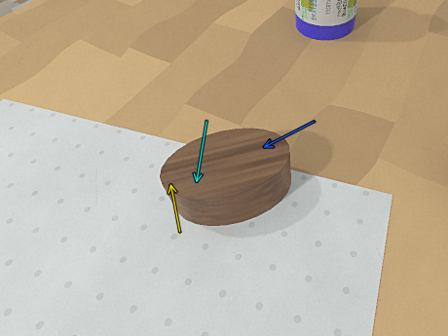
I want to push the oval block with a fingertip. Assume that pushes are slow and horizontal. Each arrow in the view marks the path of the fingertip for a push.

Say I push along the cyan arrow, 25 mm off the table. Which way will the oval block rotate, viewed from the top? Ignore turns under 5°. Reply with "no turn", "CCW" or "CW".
CCW
